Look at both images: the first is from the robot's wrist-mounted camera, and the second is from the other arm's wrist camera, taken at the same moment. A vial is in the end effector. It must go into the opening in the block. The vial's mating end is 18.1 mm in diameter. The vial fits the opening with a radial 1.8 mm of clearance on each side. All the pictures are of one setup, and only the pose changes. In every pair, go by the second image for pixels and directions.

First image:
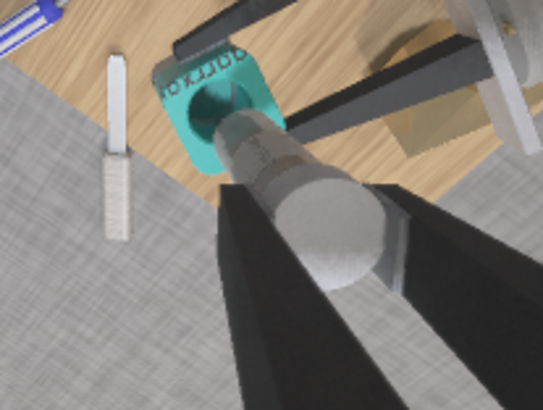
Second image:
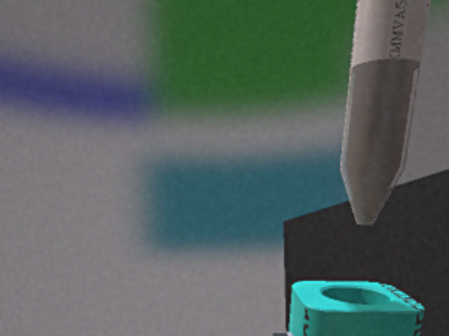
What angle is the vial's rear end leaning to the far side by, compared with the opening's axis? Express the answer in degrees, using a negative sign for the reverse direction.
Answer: 0

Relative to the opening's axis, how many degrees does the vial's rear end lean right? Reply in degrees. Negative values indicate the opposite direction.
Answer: 0

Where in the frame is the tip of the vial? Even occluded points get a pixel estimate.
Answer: [364, 224]

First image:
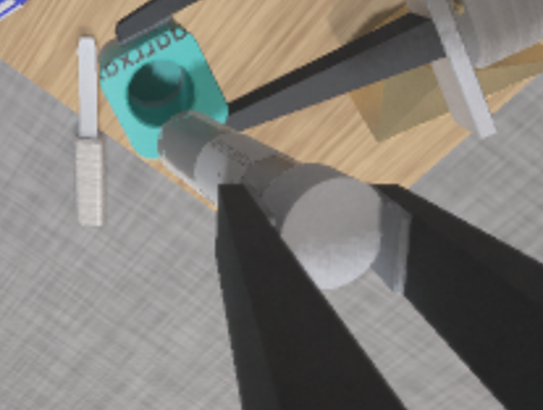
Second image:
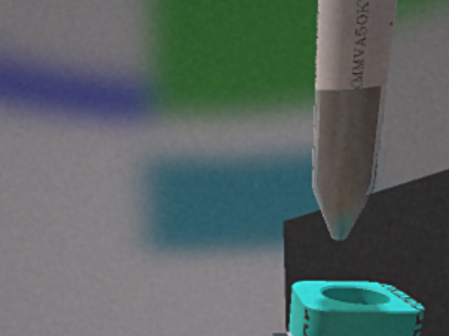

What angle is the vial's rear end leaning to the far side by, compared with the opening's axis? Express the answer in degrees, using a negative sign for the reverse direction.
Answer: -15

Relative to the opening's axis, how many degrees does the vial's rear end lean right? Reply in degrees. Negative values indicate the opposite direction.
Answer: -1

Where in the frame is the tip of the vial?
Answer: [339, 237]
